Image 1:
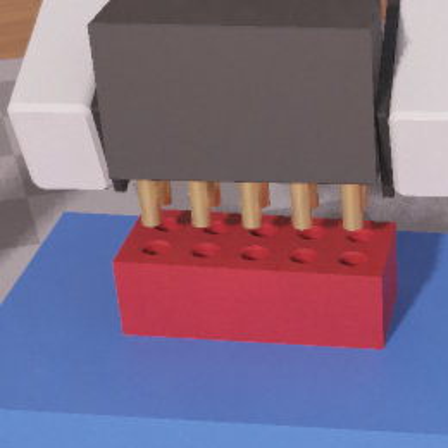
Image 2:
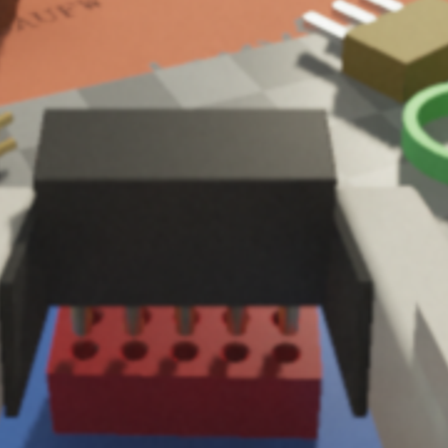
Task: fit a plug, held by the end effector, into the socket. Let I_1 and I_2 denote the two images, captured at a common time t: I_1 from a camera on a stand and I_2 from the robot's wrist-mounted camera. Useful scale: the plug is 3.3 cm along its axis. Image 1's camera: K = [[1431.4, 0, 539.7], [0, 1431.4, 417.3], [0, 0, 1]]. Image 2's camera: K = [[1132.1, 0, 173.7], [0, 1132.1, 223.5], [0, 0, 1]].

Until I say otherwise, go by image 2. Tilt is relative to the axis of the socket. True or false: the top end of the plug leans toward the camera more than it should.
True
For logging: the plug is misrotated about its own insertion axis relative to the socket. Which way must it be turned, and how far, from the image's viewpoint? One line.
clockwise 2 degrees
